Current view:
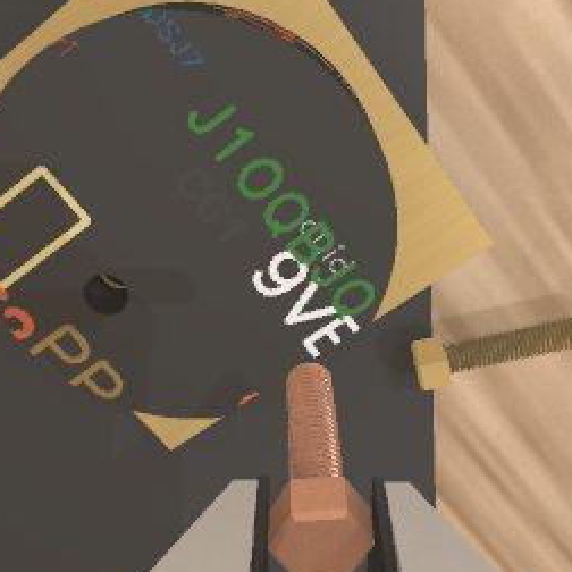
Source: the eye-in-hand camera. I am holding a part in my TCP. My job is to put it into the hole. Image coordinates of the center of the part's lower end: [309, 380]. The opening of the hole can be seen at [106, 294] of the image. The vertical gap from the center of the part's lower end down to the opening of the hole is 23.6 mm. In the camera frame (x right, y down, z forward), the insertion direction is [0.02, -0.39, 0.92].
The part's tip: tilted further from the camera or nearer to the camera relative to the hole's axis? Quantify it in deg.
Nearer, 4 degrees
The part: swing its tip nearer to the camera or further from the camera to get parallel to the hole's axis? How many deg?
Further, 4 degrees
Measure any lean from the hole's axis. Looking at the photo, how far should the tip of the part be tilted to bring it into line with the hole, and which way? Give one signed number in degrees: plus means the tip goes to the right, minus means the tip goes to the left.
3°
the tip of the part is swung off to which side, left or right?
left
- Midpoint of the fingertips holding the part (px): [319, 525]
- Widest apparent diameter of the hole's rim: 46 px
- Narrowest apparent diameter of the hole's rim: 40 px
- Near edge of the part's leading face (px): [315, 362]
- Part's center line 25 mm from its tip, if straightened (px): [312, 511]
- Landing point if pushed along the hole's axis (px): [307, 302]
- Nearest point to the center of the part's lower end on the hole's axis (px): [63, 370]
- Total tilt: 5 degrees
